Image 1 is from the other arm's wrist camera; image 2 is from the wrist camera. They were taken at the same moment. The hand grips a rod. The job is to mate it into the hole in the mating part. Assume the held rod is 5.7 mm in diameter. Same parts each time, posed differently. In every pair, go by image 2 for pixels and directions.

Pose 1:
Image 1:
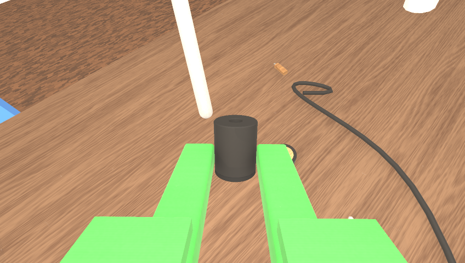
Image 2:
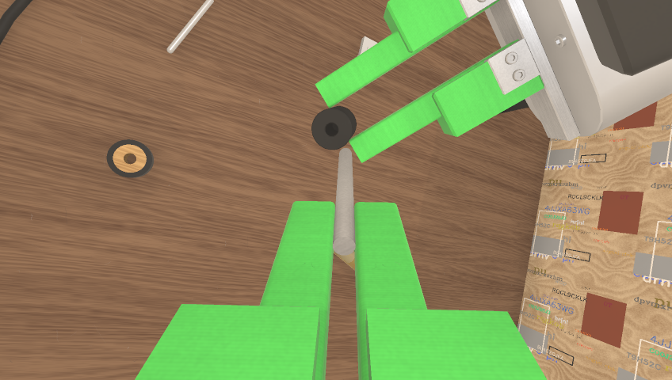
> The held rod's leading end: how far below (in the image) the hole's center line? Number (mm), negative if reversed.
9.9
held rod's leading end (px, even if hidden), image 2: (345, 152)
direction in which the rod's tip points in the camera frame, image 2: [0.02, -0.44, 0.90]
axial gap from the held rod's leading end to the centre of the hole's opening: 1.0 mm

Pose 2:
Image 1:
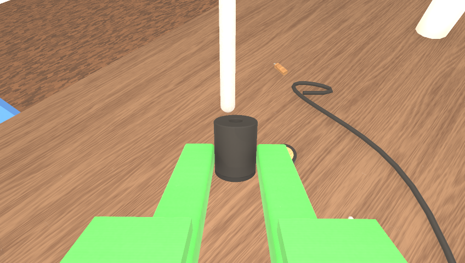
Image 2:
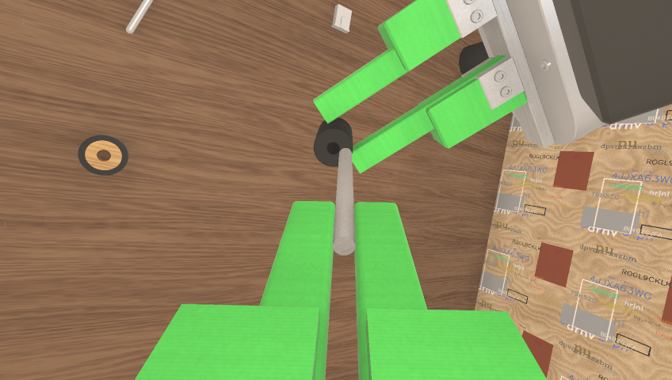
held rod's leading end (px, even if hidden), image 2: (345, 152)
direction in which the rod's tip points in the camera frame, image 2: [0.02, -0.44, 0.90]
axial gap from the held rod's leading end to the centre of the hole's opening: 4.8 mm

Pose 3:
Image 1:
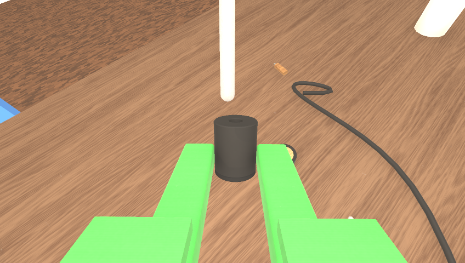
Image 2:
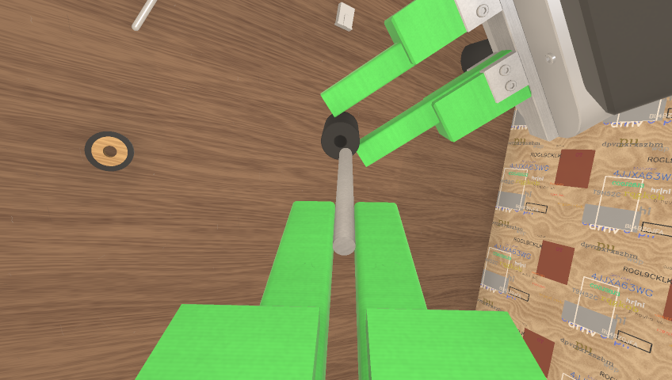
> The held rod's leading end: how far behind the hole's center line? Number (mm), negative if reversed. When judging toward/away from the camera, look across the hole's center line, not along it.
2.2
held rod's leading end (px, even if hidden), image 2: (345, 152)
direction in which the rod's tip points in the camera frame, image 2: [0.02, -0.44, 0.90]
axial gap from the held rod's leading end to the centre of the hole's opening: 8.3 mm

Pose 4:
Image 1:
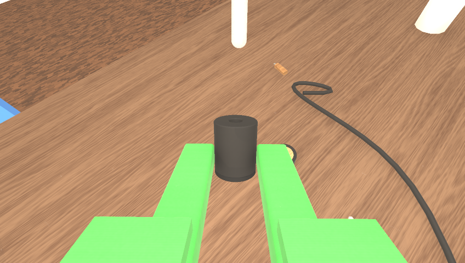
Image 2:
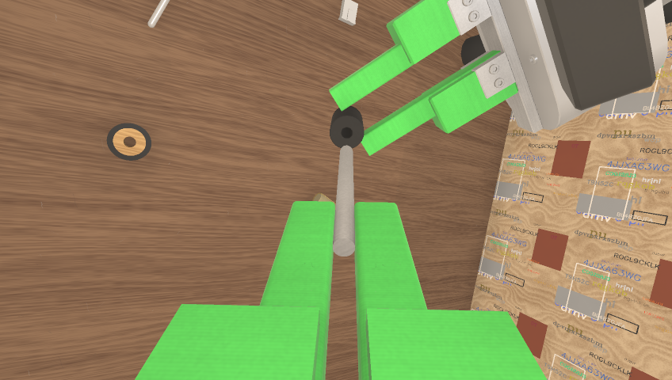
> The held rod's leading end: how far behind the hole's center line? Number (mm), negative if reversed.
-1.2
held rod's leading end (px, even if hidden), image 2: (346, 149)
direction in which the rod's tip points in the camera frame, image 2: [0.03, -0.46, 0.89]
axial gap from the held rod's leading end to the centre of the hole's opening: 28.5 mm

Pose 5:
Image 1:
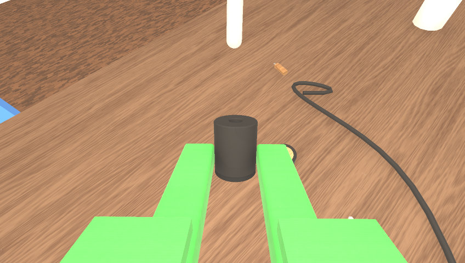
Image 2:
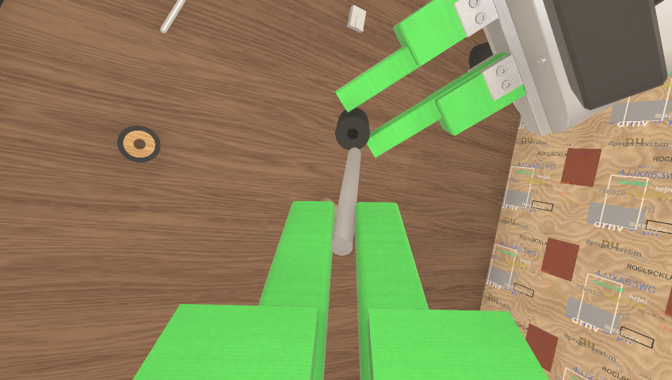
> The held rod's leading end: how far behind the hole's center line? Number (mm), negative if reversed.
0.0
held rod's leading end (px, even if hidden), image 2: (354, 151)
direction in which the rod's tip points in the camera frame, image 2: [0.09, -0.44, 0.89]
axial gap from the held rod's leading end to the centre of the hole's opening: 28.4 mm

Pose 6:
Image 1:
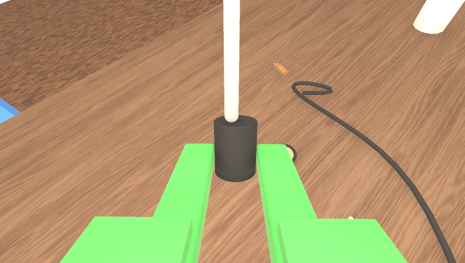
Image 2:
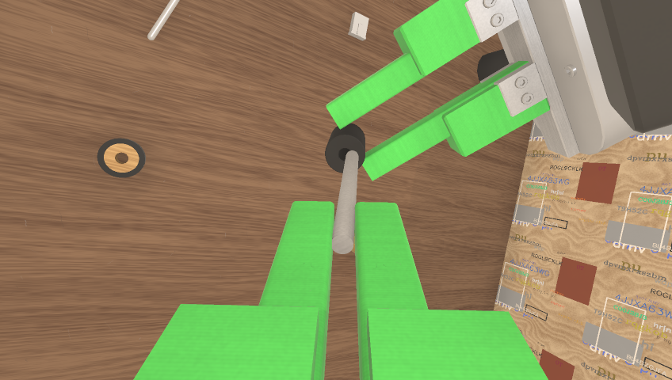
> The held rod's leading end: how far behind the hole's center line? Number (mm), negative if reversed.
-0.5
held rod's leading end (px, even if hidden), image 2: (352, 154)
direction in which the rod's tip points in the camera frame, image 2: [0.07, -0.42, 0.91]
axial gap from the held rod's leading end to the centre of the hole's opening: 0.2 mm
